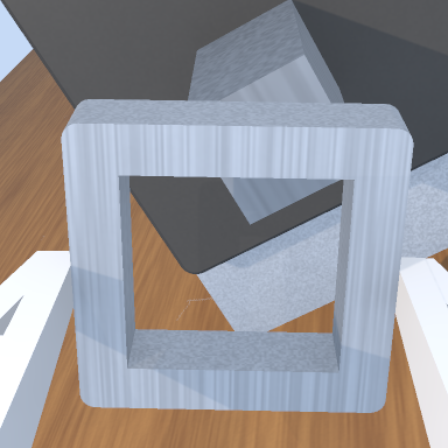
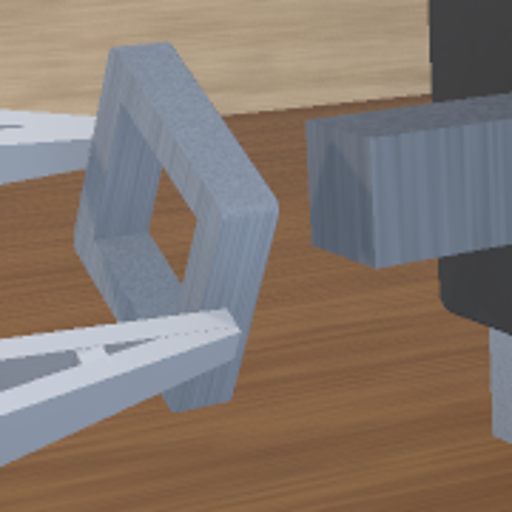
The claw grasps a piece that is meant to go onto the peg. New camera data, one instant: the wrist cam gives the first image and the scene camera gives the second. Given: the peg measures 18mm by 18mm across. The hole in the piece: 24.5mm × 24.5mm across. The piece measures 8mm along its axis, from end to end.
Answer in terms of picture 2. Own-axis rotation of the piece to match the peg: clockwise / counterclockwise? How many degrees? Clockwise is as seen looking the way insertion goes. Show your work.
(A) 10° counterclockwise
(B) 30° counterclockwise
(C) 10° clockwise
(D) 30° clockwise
Across its leading end, its midline runs from [176, 318] to [223, 117]
Matched to the peg, that would run from [207, 349] to [191, 90]
So it's rolled about 30° clockwise
=> B
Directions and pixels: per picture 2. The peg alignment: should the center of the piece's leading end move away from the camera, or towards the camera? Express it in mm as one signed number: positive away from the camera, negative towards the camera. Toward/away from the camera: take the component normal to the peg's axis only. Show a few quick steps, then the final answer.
Picture 2: leading end at [199, 221], peg at [340, 193]
Picture 1: leading end at [235, 244], peg at [276, 143]
Let g be the gap along the axis, d the offset away from picture 2's camera, and s the offset downward in picture 2
s ≈ 0.8 mm
In picture 2 it looks 18.8 mm out along the axis: 0.89 g + 0.46 d = 18.8
In picture 1 it looks -6.0 mm across the axis (right is positive): -0.8 d + 0.6 s = -6.0
Solving: g = 16.9 mm, d = 8.1 mm
=> -8.1
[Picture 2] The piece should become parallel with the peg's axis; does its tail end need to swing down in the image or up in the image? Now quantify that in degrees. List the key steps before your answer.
Leading end at [199, 221]
10 mm back along its center line: [128, 232]
If it were straight, that would be at [128, 232]
The difference has a component of 0.0 px up in the image
At about 7.55 px/mm, that's 0.0 / 7.55 = 0.0 mm
Its tail end leans asin(0.0 / 10) = 0° that way
=> 0°
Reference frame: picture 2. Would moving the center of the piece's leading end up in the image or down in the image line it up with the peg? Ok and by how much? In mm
Up, 0.8 mm
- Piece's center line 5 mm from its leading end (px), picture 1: [234, 265]
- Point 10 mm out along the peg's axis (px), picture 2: [272, 203]
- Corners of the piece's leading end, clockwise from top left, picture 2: [167, 36], [282, 205], [231, 406], [125, 235]
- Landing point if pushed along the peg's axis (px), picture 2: [314, 203]
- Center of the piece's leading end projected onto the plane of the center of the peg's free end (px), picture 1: [236, 184]
